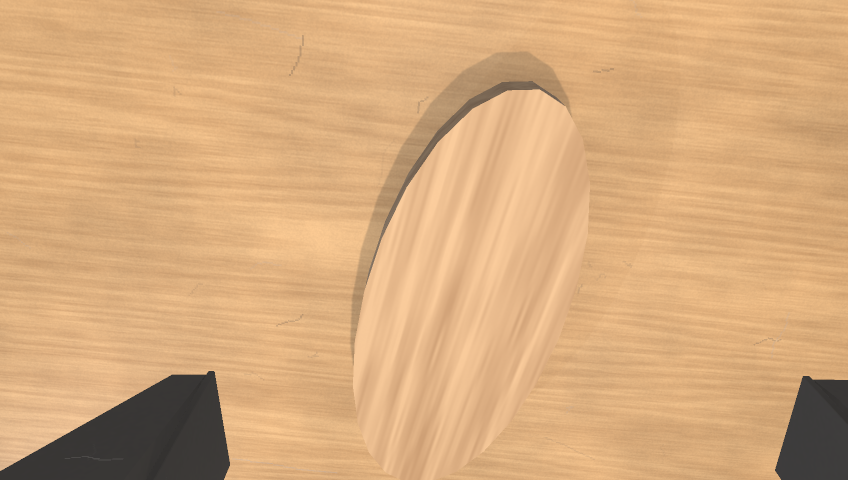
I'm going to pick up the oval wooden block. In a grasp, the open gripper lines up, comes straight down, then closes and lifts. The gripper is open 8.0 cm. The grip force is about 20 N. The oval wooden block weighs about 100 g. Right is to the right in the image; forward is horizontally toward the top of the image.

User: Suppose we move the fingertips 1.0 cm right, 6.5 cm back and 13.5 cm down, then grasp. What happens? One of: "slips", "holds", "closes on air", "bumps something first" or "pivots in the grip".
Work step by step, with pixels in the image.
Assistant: Open fingertips: [382, 321] and [588, 322]
Their height above the table: 1.2 cm
Way in: a finger hits the oval wooden block at [378, 309].
Answer: bumps something first
